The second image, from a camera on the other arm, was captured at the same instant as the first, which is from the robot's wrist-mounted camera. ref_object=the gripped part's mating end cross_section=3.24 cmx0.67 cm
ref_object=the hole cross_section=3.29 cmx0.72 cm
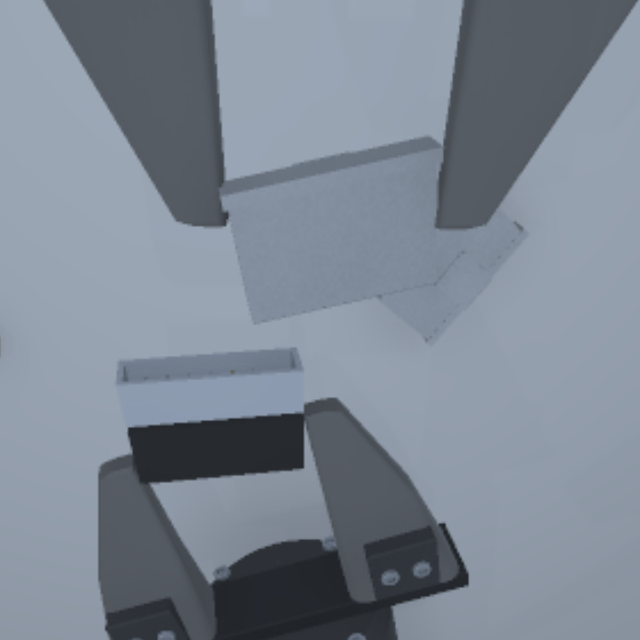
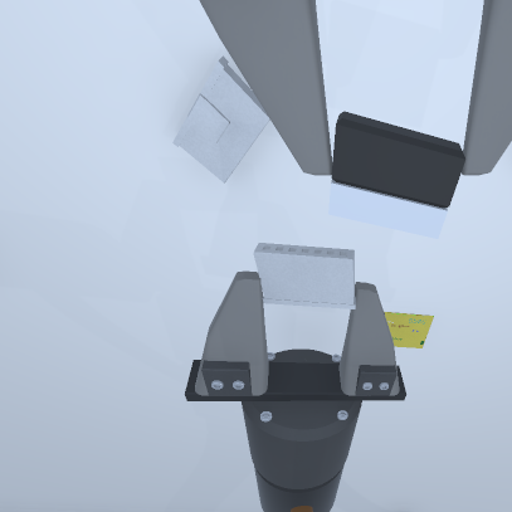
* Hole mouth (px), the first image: (210,365)
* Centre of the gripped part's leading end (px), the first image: (340,296)
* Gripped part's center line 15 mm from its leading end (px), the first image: (331,201)
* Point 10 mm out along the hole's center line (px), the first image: (203,313)
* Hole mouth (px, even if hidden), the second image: (384,220)
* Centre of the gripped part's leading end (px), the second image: (305,250)
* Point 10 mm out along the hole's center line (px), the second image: (378,248)
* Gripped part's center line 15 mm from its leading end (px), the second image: (310,289)
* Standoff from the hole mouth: 13 mm
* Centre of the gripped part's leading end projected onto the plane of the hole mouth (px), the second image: (306,209)
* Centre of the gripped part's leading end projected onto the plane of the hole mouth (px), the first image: (337,368)
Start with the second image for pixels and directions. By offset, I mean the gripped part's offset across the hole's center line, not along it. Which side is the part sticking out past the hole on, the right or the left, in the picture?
left
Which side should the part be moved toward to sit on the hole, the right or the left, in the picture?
right
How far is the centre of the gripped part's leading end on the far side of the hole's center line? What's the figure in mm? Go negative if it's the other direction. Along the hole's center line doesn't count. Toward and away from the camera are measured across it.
-4
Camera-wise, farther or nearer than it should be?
Nearer
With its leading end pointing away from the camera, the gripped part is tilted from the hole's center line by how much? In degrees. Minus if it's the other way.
1
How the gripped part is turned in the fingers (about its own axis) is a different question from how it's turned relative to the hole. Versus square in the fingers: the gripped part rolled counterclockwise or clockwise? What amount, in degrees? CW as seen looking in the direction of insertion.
Counterclockwise, 11 degrees
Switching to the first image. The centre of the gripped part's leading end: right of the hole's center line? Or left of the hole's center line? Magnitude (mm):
Right, 25 mm
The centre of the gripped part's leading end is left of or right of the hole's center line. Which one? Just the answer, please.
Right
